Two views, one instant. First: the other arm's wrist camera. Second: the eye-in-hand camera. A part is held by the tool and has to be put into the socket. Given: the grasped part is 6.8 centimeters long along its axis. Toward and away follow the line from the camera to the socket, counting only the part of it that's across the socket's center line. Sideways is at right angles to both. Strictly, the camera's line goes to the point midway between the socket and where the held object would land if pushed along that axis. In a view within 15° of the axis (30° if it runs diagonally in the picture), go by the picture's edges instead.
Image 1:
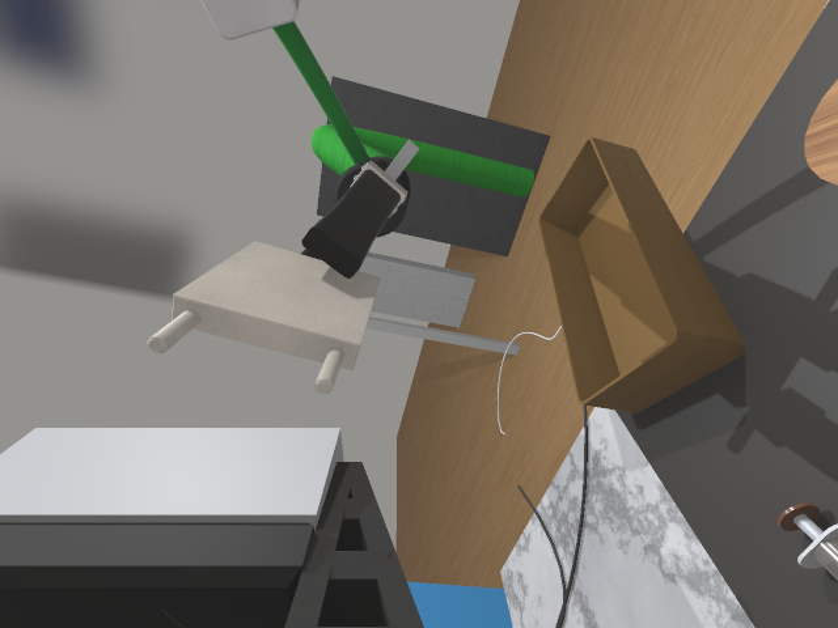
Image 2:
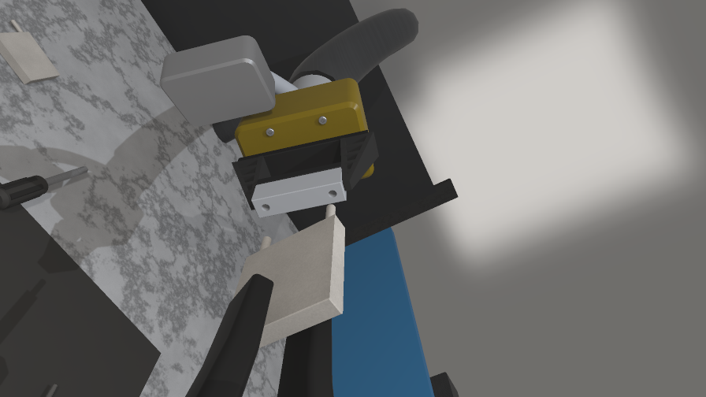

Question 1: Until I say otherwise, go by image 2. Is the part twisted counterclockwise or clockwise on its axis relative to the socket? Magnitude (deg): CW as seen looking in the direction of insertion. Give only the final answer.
17 degrees counterclockwise
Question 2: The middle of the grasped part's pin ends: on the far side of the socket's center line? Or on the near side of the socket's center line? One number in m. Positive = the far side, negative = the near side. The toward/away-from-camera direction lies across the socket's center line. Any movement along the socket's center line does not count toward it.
-0.0029
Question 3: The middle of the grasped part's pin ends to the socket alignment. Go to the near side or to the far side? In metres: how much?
0.0029 m to the far side
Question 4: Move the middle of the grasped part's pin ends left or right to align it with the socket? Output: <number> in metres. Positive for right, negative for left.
-0.0016
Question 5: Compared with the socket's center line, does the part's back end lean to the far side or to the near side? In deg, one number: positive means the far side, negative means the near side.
-1
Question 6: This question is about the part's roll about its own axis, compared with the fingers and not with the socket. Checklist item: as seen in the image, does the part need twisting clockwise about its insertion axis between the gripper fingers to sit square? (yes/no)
No
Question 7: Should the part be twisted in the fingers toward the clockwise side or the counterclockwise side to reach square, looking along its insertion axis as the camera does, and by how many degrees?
the counterclockwise side, 23 degrees
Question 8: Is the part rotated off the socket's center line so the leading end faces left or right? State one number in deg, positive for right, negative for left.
1
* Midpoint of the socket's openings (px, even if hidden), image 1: (198, 454)
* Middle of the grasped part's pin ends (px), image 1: (241, 367)
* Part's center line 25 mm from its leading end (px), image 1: (279, 318)
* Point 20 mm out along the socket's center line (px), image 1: (246, 386)
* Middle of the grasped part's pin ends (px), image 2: (298, 223)
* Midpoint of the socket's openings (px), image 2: (298, 200)
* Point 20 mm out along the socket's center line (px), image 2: (295, 222)
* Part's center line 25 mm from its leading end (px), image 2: (292, 255)
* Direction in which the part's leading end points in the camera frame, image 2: [0.00, -0.52, 0.85]
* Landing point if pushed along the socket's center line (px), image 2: (302, 196)
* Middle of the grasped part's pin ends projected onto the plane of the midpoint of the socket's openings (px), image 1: (180, 445)
